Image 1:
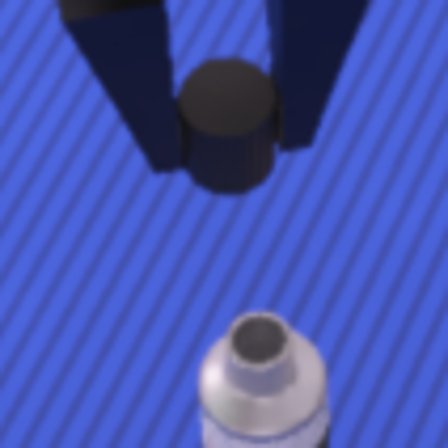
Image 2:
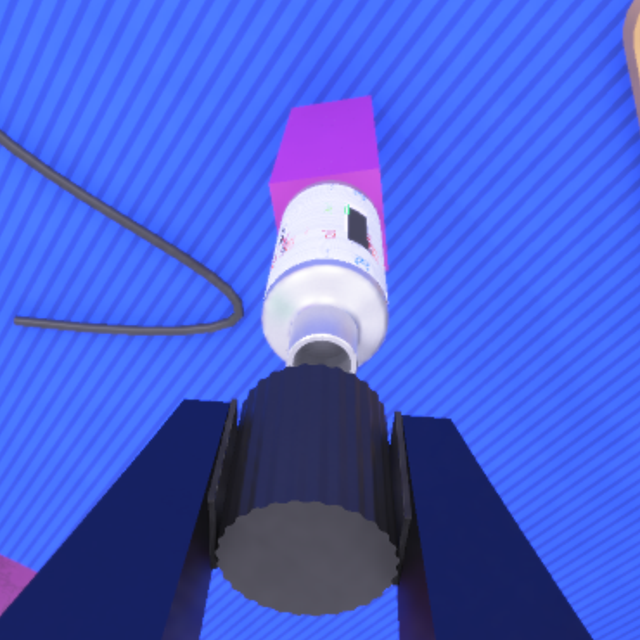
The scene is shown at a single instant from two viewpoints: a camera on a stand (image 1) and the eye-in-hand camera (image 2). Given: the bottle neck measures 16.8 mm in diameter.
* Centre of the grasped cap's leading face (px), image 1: (229,156)
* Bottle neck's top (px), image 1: (259,339)
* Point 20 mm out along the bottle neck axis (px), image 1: (255,297)
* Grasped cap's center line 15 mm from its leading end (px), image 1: (228,122)
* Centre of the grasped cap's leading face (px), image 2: (312,422)
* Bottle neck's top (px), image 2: (321,365)
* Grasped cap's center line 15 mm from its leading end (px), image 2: (309,494)
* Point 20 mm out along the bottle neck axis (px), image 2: (318,418)
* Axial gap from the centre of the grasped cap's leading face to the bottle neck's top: 49.1 mm
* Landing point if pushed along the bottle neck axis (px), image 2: (323,279)
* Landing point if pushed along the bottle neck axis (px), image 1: (239,266)
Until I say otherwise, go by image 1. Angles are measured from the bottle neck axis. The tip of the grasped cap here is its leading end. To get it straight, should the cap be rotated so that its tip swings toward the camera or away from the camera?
Toward the camera
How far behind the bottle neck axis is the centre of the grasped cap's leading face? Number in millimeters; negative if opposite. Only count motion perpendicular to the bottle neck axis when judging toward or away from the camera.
22.0
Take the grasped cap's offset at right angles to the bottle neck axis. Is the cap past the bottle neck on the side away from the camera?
Yes
